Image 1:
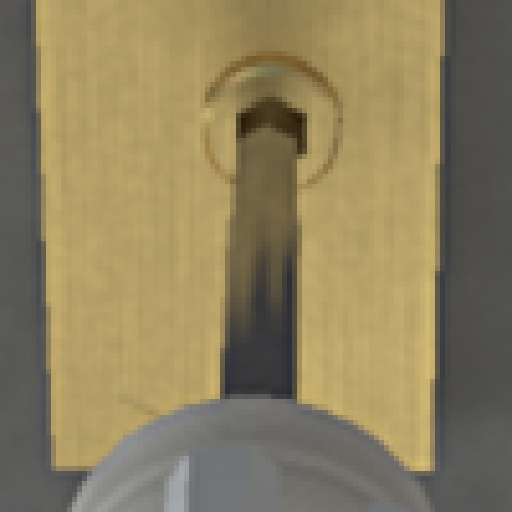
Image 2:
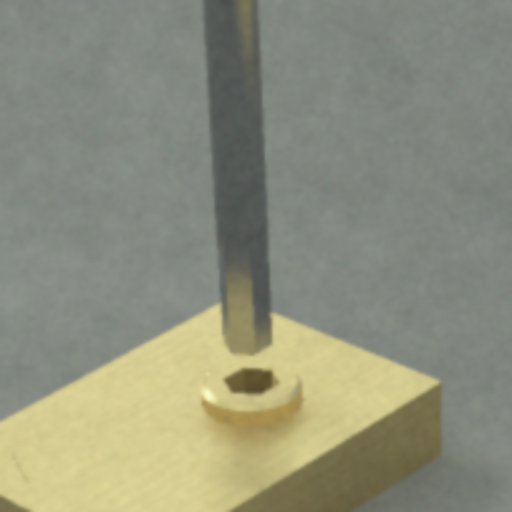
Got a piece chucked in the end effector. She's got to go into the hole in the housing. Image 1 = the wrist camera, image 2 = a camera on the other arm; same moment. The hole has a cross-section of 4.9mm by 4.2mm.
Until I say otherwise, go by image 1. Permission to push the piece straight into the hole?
Yes. It's lined up and straight, so push it straight in.
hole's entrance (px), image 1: [271, 133]
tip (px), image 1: [266, 156]
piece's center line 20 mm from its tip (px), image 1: [261, 308]
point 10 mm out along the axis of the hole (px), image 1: [269, 205]
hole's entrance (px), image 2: [251, 381]
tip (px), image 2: [247, 345]
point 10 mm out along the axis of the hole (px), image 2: [246, 273]
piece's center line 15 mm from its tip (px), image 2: [239, 178]
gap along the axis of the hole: 3 mm
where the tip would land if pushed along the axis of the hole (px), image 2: [249, 380]
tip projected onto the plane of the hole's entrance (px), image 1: [267, 133]
